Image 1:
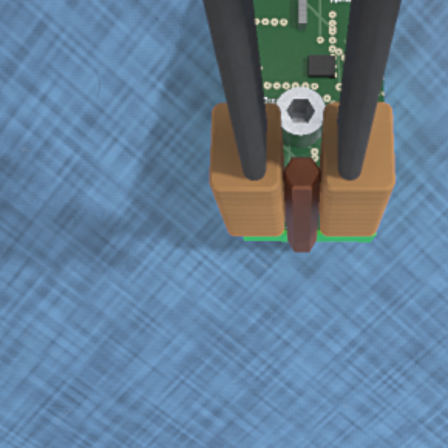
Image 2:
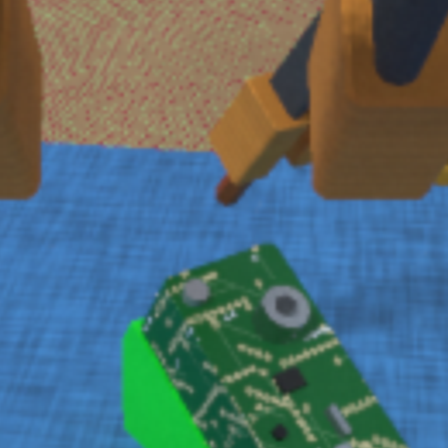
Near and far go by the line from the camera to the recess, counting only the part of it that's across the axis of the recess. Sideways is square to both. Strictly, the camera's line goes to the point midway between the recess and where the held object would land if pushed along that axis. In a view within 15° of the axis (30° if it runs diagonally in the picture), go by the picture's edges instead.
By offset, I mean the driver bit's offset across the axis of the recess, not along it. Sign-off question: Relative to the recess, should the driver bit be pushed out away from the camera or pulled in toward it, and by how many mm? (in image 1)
Out away from the camera, 33.5 mm
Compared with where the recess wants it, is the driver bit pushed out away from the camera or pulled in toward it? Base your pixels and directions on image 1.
Pulled in
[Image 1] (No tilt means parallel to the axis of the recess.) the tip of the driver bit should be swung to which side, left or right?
left
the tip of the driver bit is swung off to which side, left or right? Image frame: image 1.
right
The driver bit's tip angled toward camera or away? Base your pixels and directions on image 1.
toward
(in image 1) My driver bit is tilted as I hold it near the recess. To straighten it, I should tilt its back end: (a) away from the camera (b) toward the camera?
b
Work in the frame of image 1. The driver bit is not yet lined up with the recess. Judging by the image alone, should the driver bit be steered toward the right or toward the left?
Toward the left
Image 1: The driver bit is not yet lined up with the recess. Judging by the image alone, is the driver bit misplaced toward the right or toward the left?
Toward the right
